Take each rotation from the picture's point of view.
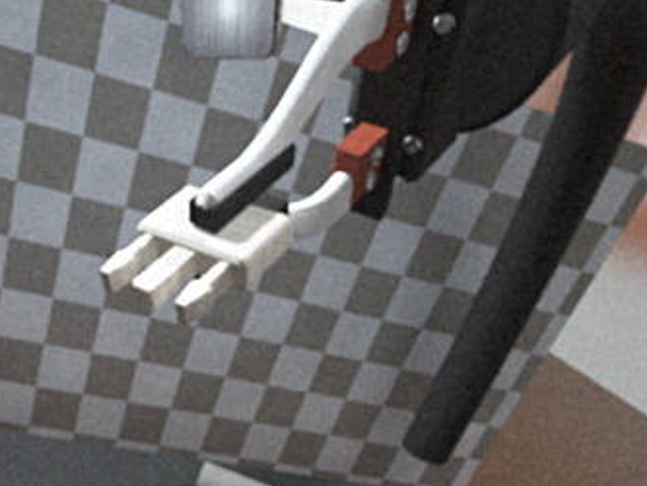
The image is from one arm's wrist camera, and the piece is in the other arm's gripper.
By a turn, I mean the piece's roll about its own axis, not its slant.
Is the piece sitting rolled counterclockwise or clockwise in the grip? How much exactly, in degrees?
Counterclockwise, 5°
